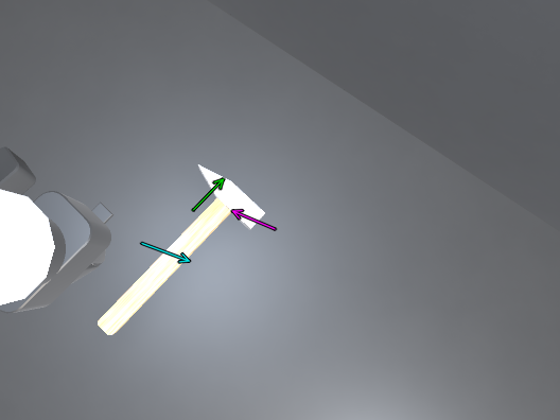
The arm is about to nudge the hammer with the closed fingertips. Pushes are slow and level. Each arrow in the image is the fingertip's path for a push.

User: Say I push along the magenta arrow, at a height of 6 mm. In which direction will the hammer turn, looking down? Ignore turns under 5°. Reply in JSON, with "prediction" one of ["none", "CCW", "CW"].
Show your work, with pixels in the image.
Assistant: The push goes from [274, 229] to [233, 211].
In the image, it goes mostly left.
The center of mass is at [225, 207].
The push's line passes through the center of mass.
Pushing left, through the center of mass, slides it with almost no turn.
Answer: {"prediction": "none"}
